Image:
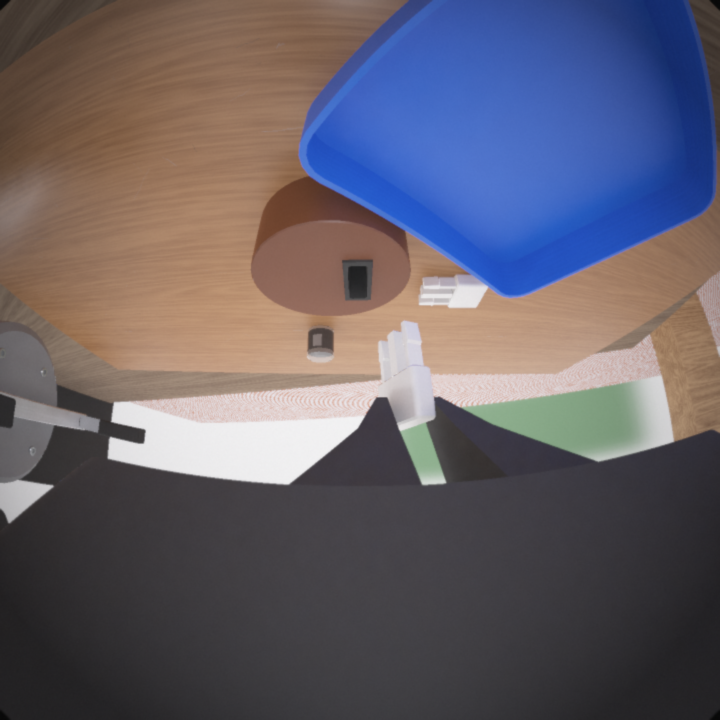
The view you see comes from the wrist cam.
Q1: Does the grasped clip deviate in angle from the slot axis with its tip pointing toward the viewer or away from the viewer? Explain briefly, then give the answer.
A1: If it were straight, the grasped clip would be seen about 65° from end-on
It's seen about 63° from end-on
Its rear end leans 65 - 63 = 2° toward the viewer, so its tip points away from the viewer
Answer: Away

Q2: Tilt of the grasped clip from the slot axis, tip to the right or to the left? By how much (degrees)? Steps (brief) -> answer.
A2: Tip at [396, 333]
30 mm back along its center line: [403, 393]
If it were straight, that would be at [401, 393]
The difference has a component of 2.4 px to the right
At about 2.21 px/mm, that's 2.4 / 2.21 = 1.1 mm
Its rear end leans asin(1.1 / 30) = 2° that way, so its tip points to the left
Answer: 2 degrees left

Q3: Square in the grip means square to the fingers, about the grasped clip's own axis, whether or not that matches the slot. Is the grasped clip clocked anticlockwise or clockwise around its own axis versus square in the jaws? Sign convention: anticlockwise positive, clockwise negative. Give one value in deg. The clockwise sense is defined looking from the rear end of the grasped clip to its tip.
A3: -26

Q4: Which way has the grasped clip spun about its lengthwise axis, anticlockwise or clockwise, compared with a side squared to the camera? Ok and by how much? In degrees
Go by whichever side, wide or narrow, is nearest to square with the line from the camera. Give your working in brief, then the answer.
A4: Across its tip, its midline runs from [390, 332] to [403, 334]
Square to the camera, that would run from [389, 334] to [404, 332]
So it's rolled about 35° clockwise
Answer: 35 degrees clockwise

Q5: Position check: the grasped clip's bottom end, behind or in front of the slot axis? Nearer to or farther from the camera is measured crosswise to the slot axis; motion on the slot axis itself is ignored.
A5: Behind

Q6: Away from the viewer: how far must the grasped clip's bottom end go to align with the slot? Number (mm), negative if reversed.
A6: -10.0

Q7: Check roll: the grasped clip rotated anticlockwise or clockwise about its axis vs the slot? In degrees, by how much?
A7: 26 degrees clockwise

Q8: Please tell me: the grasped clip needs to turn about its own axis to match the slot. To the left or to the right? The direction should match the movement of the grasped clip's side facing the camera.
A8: Left
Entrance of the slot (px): [357, 283]
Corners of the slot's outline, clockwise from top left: [347, 266], [367, 265], [366, 298], [349, 298]
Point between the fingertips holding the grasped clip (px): [407, 410]
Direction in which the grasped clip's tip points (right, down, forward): [-0.06, -0.92, 0.38]
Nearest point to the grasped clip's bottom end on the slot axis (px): [359, 326]
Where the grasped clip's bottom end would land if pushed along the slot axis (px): [393, 292]
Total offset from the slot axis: 20.2 mm
